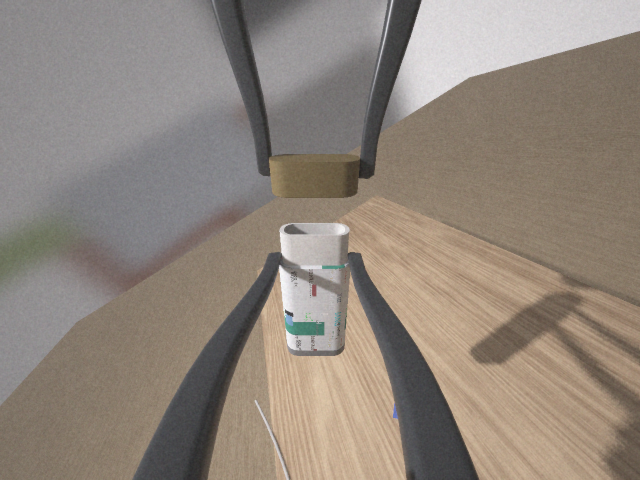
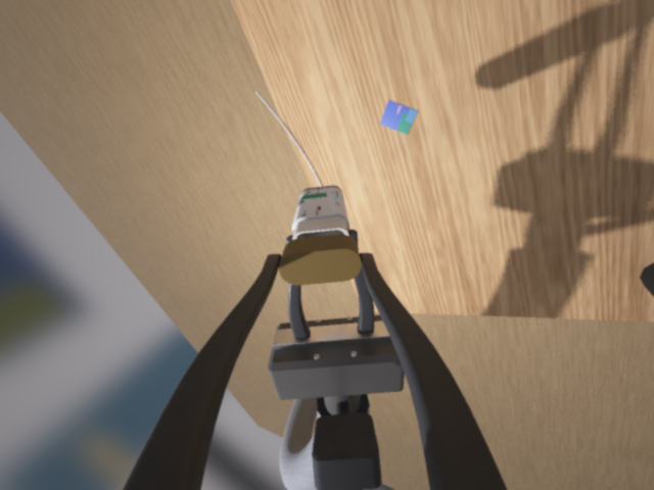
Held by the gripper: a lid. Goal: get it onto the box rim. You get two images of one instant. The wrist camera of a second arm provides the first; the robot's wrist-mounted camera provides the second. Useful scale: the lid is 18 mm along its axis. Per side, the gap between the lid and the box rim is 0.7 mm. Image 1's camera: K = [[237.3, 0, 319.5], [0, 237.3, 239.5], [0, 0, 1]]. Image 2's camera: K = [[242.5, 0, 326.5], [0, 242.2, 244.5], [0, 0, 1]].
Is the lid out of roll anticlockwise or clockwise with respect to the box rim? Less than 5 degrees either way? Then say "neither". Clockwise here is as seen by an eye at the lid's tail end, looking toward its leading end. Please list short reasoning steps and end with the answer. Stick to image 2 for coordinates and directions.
Across its leading end, its midline runs from (284, 255) to (357, 248)
Matched to the box rim, that would run from (284, 255) to (357, 248)
So it's rolled about 0°
Answer: neither

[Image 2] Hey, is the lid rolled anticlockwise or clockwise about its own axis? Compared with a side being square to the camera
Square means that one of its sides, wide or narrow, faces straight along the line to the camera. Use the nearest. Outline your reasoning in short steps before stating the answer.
Across its leading end, its midline runs from (284, 255) to (357, 248)
Square to the camera, that would run from (283, 250) to (357, 252)
So it's rolled about 8° anticlockwise
Answer: Anticlockwise

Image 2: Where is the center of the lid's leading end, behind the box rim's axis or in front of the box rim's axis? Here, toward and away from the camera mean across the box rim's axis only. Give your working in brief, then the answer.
Image 2: leading end at (320, 251), box rim at (320, 240)
Image 1: leading end at (315, 191), box rim at (314, 228)
Let g be the gap along the axis, d the offset away from image 2's camera, and s the offset to the right in image 2
s ≈ 0.0 mm
In image 2 it looks 7.3 mm out along the axis: 0.47 g + 0.88 d = 7.3
In image 1 it looks 20.8 mm out along the axis: 0.89 g - 0.45 d - 0.07 s = 20.8
Solving: g = 21.7 mm, d = -3.3 mm
Answer: In front

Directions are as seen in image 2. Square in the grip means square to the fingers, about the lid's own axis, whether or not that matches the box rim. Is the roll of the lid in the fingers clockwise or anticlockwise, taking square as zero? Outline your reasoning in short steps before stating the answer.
Across its leading end, its midline runs from (284, 255) to (357, 248)
Square in the fingers, that would run from (283, 252) to (357, 251)
So it's rolled about 5° anticlockwise
Answer: Anticlockwise
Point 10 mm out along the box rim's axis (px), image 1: (314, 213)
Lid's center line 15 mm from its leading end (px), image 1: (314, 163)
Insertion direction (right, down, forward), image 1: [0.00, 0.87, 0.49]
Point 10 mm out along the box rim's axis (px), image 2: (320, 247)
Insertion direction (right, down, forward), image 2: [-0.01, -0.48, 0.88]
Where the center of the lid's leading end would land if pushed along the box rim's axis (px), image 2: (320, 236)
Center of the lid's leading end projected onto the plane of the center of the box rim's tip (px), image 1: (315, 226)
